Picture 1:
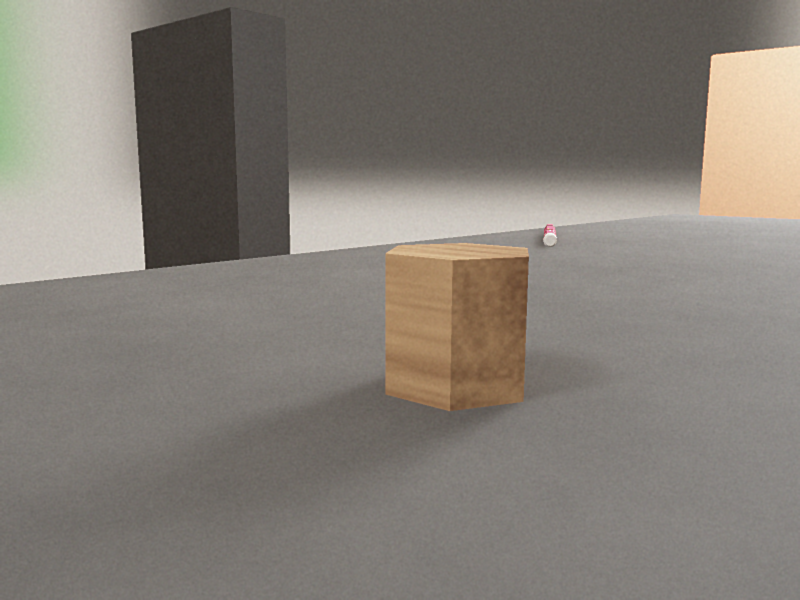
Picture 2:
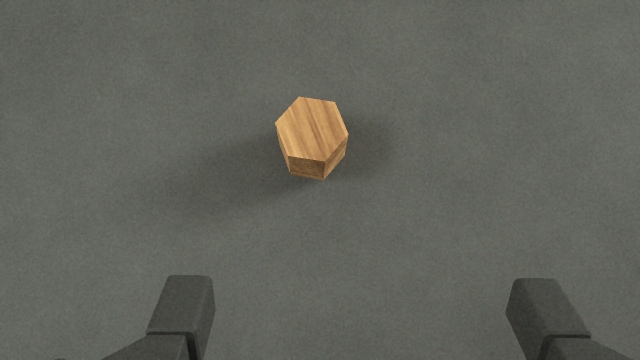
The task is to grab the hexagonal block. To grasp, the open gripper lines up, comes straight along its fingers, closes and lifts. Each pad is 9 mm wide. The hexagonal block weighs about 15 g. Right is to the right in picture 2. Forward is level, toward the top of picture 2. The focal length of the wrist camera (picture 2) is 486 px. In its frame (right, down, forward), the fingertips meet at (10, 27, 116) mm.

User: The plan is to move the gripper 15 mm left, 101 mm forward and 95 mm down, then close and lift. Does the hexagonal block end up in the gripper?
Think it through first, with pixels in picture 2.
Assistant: Open fingertips: (235, 87) and (380, 89)
Their height above the table: 32 mm
Way in: clear.
The fingers overlap it by 4 mm from their tips.
They meet a corner or a slope.
That's too steep for friction to hold.
Answer: No

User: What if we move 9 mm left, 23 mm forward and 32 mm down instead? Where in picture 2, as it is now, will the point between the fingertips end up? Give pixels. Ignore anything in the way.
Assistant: (322, 224)

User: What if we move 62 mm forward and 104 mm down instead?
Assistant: (338, 170)
